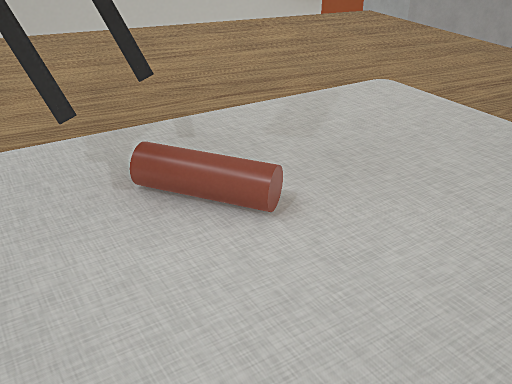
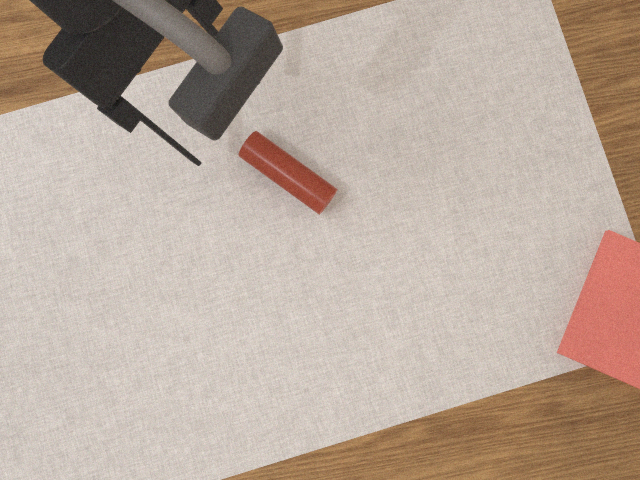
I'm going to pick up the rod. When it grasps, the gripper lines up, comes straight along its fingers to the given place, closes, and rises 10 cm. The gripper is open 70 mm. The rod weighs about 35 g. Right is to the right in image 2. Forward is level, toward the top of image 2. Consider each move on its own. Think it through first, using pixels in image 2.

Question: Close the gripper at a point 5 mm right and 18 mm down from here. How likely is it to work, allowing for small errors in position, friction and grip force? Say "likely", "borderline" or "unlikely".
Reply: Open fingertips: [209, 165] and [262, 92]
Their height above the table: 31 mm
Way in: clear.
Between the pads: nothing. They close 10 mm short of it.
Answer: unlikely

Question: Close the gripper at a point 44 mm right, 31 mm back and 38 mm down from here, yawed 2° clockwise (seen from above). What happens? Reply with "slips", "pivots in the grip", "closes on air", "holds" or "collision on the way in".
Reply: Open fingertips: [261, 208] and [315, 138]
Their height above the table: 12 mm
Way in: clear.
The fingers overlap it by 18 mm from their tips.
Width at the pads: 24 mm
Once gripped, the pads press on it head-on.
Weight: about 35 g
Center of mass: [288, 172]
The pads can hold that.
Answer: holds
